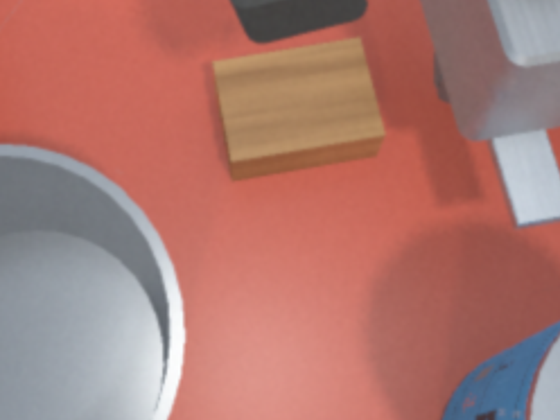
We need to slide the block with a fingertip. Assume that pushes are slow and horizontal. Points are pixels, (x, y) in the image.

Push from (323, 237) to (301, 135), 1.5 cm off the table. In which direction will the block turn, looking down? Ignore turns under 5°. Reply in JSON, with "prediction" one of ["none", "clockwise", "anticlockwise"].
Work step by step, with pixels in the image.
In the image, it goes mostly up.
The center of mass is at (295, 109).
The push's line passes through the center of mass.
Pushing up, through the center of mass, slides it with almost no turn.
Answer: {"prediction": "none"}
